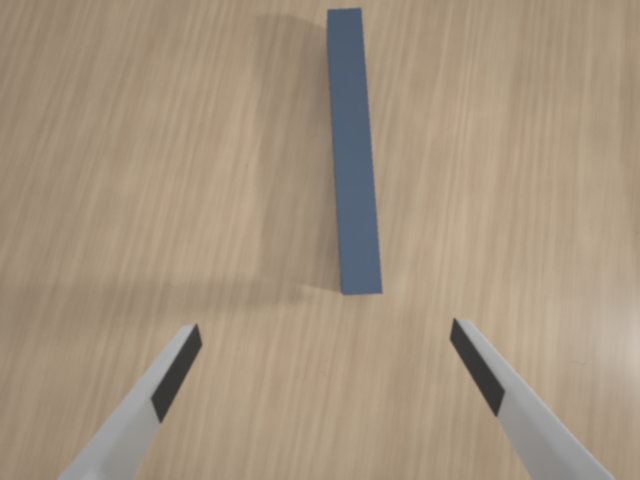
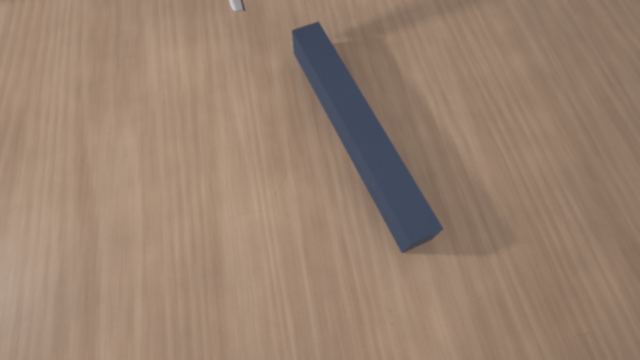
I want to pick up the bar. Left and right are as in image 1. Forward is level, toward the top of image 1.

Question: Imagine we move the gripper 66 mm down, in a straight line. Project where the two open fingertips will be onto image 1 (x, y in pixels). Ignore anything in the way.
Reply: (244, 312) and (404, 309)

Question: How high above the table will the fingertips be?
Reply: -33 mm

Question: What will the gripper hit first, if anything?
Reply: The table

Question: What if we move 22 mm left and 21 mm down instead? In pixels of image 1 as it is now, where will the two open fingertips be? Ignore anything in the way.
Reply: (174, 325) and (386, 320)

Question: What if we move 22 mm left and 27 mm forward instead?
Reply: (151, 267) and (394, 261)
